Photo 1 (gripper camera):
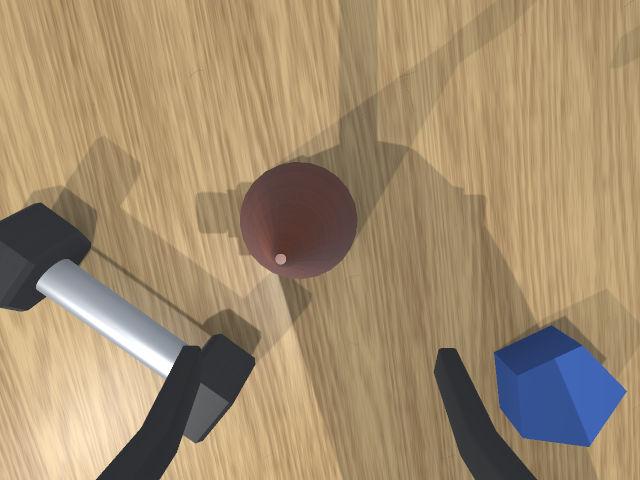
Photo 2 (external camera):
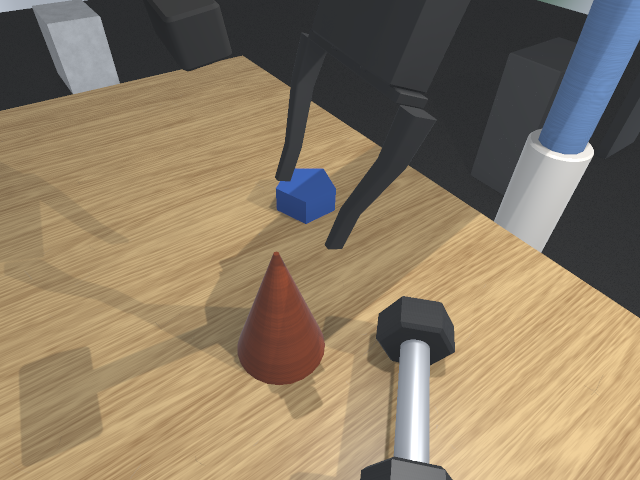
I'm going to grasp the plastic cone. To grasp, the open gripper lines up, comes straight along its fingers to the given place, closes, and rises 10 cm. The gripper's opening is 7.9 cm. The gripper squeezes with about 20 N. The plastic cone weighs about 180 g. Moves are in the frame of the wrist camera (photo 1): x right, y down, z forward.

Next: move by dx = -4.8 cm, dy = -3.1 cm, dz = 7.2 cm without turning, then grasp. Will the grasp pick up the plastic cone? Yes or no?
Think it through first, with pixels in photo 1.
Open fingertips: (152, 257) and (303, 259)
Their height above the table: 6.0 cm
Way in: a finger hits the plastic cone at (302, 267).
Answer: No

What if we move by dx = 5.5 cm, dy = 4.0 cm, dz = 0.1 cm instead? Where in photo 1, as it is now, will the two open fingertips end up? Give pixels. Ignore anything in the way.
(365, 474) and (596, 476)

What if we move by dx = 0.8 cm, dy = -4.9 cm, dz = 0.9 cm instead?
(233, 217) and (451, 219)

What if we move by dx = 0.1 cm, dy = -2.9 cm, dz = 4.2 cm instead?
(234, 265) and (411, 266)

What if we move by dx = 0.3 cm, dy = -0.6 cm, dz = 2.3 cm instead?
(227, 326) and (425, 328)

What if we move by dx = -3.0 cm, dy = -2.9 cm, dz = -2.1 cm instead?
(73, 280) and (351, 283)

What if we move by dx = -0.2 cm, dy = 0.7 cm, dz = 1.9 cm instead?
(211, 363) and (415, 365)

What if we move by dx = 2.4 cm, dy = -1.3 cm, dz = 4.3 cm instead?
(286, 300) and (461, 302)

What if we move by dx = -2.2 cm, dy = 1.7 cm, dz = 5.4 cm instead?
(190, 360) and (356, 362)
